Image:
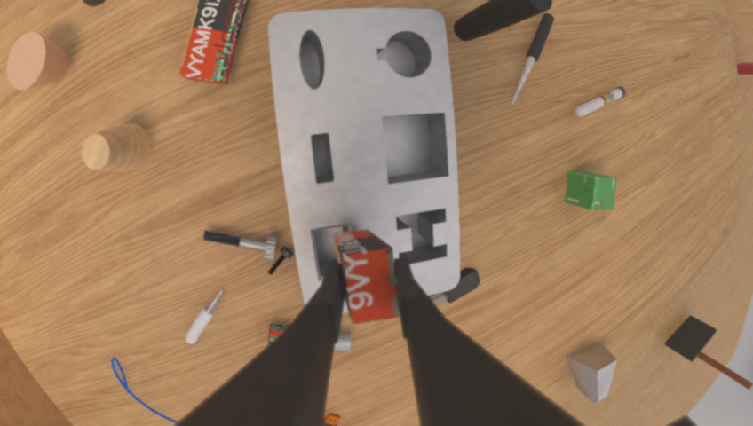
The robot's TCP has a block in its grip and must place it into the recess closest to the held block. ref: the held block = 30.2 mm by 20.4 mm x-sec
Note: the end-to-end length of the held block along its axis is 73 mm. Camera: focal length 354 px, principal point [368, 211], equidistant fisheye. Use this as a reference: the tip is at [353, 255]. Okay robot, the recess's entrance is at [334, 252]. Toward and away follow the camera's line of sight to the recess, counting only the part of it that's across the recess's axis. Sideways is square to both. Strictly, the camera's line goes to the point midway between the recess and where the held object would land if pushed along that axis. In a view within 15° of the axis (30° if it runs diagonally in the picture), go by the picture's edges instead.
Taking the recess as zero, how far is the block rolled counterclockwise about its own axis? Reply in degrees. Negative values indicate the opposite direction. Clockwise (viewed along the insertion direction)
-1
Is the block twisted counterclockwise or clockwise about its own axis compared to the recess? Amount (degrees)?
1 degree clockwise
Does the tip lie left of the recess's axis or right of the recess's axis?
Right
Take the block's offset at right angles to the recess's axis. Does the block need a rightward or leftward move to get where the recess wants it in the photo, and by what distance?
Leftward, 10 mm
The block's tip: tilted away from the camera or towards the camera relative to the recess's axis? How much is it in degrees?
11 degrees away
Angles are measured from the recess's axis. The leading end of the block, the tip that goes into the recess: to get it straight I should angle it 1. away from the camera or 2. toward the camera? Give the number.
2
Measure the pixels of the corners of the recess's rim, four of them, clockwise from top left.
[313, 231], [348, 226], [353, 272], [320, 278]
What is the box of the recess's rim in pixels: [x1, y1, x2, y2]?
[313, 226, 353, 278]
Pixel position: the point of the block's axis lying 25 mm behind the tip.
[358, 263]
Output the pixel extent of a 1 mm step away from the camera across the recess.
1.5
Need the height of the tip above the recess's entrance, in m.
0.011
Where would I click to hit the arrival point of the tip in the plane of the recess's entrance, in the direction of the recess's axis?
[350, 249]
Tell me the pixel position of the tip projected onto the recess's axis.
[336, 258]
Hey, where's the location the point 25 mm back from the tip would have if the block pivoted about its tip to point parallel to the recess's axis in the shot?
[362, 271]
